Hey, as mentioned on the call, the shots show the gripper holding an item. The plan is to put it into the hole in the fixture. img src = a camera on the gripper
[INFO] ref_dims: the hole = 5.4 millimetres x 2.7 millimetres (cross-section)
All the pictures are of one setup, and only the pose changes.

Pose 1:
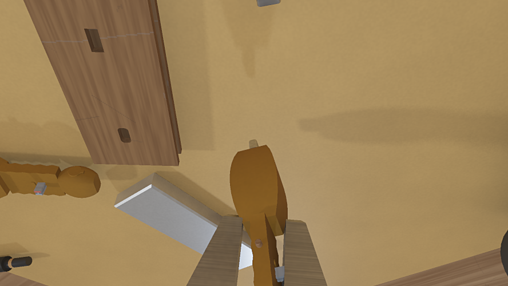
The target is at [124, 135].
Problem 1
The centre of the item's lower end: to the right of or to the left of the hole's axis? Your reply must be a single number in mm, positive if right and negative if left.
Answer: 33
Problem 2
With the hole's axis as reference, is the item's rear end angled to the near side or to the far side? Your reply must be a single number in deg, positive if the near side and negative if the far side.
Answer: 4

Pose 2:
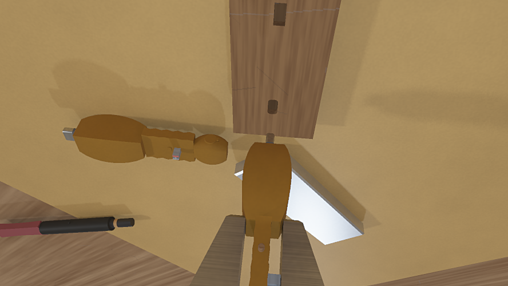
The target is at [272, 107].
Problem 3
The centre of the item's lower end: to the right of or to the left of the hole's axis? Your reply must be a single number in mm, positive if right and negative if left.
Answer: 0
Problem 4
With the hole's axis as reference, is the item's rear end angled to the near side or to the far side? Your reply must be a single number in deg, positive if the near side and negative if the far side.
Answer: 0

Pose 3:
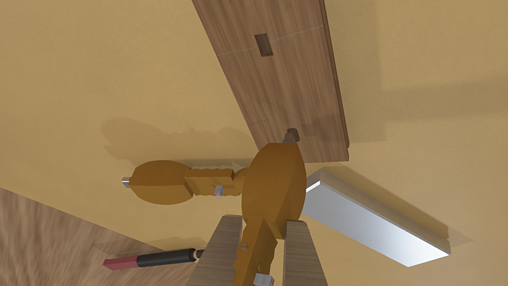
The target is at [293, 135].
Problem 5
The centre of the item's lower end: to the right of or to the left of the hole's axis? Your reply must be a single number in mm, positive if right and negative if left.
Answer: -1
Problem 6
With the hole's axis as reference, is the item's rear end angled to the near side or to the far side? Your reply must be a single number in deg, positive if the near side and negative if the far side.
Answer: -2

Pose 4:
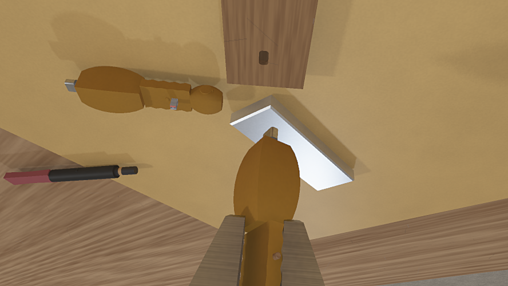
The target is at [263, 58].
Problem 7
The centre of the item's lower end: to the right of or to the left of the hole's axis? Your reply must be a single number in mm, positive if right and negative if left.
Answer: 4
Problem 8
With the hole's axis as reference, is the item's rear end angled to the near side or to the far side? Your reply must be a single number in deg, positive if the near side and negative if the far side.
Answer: 0

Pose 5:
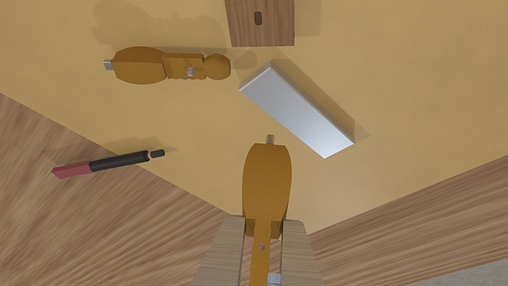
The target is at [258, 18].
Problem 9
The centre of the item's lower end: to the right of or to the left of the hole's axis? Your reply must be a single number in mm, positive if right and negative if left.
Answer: 8
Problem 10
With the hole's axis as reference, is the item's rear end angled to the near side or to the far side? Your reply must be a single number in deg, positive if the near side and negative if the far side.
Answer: 1

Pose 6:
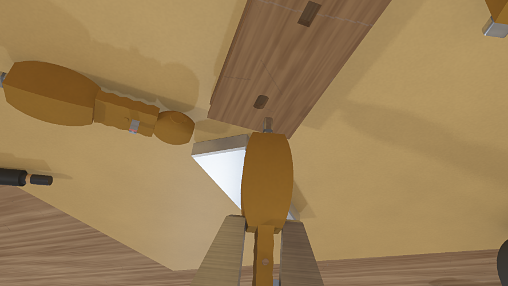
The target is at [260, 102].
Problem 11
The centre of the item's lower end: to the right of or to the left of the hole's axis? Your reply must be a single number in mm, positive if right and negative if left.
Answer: 2
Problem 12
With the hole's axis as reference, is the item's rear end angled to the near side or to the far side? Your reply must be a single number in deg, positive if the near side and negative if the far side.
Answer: -12
